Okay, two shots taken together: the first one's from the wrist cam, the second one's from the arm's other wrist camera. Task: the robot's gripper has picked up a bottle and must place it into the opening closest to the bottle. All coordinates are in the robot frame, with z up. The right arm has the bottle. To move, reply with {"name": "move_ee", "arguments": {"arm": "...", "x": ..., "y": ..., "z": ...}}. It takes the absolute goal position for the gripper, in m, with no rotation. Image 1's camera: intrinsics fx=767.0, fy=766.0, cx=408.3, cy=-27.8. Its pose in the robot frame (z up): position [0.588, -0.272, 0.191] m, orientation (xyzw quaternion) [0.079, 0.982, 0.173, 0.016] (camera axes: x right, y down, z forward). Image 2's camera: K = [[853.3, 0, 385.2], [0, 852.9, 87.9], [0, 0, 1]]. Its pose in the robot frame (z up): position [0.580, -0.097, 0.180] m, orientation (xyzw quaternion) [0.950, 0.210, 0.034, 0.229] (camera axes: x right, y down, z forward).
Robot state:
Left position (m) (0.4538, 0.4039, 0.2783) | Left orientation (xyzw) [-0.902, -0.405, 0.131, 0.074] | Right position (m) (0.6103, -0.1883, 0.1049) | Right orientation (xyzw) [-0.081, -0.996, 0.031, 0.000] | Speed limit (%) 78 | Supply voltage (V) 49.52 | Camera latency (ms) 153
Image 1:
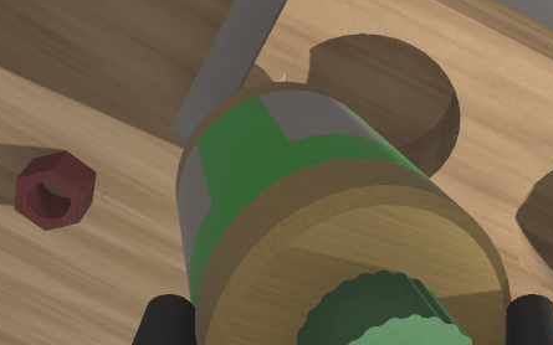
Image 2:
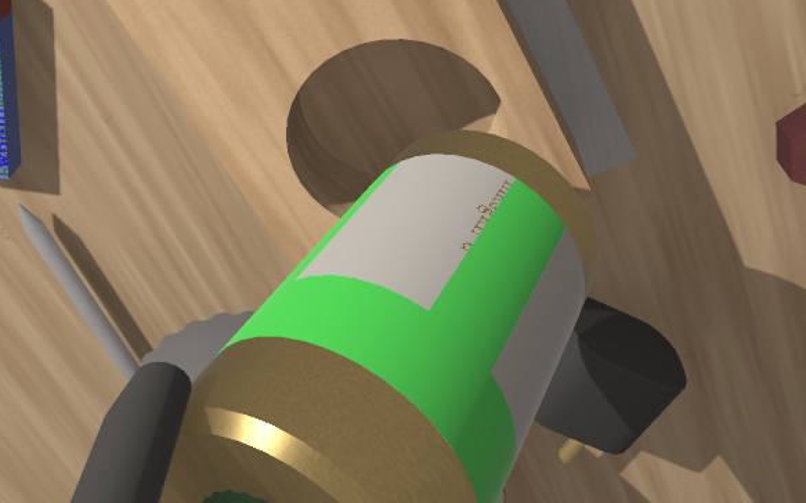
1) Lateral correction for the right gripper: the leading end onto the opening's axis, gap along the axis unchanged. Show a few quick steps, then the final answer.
Now at (0.6103, -0.1883, 0.1049)
Move by (-0.0191, -0.0004, 0.0000)
x: 0.6103 - 0.0191 = 0.5912
y: -0.1883 - 0.0004 = -0.1887
z: 0.1049 + 0.0000 = 0.1049
=> {"name": "move_ee", "arguments": {"arm": "right", "x": 0.5912, "y": -0.1887, "z": 0.1049}}
